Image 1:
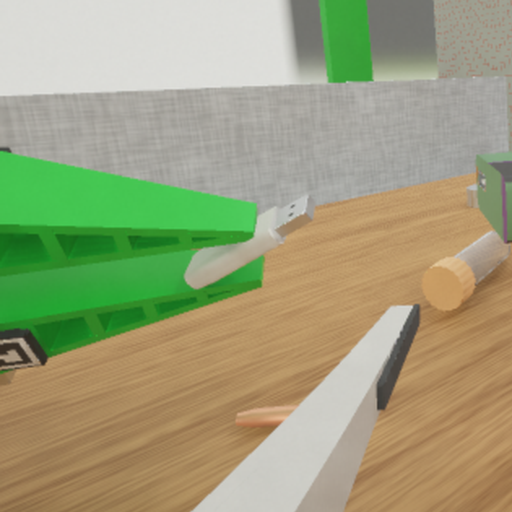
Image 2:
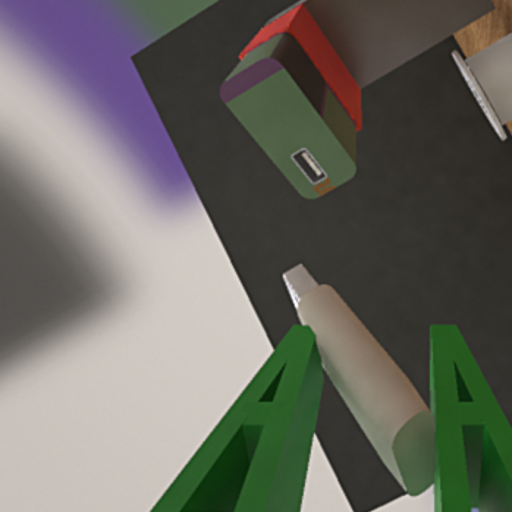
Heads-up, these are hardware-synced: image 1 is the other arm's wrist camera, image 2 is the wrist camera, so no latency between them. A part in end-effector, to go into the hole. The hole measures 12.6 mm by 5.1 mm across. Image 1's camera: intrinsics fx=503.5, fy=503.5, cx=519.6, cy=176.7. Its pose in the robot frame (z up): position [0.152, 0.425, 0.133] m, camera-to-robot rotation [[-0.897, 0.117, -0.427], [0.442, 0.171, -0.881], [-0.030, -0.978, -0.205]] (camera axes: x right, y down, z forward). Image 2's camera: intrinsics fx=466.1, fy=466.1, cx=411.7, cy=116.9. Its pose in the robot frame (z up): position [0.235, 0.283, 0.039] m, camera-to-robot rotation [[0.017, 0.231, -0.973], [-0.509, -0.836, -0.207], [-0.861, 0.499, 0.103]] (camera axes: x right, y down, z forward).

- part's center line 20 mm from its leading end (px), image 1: (260, 235)
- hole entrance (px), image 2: (309, 166)
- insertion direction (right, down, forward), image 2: [-0.11, -0.38, 0.92]
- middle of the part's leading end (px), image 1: (310, 206)
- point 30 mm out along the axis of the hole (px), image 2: (299, 218)
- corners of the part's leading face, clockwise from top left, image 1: (307, 193), (316, 202), (313, 221), (304, 211)

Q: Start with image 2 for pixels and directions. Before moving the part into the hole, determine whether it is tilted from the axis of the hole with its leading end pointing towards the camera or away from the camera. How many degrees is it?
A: 13° away

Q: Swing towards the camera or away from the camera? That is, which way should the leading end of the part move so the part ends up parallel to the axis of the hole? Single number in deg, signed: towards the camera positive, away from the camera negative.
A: 13
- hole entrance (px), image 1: (481, 180)
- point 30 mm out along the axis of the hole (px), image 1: (399, 187)

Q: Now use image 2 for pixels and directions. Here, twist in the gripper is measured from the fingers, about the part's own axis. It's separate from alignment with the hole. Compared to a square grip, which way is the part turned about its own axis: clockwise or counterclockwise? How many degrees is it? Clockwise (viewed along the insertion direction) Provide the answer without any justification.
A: 14° counterclockwise
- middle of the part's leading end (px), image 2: (300, 289)
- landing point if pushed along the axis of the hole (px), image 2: (319, 160)

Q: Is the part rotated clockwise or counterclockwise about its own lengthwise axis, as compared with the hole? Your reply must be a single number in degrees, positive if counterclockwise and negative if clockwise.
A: -18

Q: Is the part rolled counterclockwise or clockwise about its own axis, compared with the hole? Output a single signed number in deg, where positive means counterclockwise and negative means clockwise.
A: -18

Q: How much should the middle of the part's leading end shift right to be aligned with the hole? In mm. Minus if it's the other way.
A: -2.9

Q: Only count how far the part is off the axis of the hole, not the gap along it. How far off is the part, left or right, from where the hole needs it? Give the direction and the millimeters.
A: 2.9 mm right
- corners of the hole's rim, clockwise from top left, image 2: (291, 156), (304, 148), (326, 176), (313, 183)
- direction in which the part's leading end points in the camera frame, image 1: [0.87, -0.49, -0.02]
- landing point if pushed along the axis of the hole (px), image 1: (482, 191)
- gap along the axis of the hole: 59.9 mm

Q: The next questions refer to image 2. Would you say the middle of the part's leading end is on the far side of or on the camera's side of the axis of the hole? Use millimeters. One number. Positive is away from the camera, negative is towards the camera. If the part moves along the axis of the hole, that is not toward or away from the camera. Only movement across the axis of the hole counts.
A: -2.8

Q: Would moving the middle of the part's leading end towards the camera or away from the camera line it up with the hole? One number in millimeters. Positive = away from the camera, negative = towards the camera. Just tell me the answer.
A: 2.8

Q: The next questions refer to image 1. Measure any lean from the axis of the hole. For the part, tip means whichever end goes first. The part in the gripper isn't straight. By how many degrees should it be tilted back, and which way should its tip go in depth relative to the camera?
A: 16°, tip away from the camera

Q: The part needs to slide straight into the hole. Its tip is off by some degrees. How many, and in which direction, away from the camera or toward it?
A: 16 degrees, toward the camera.
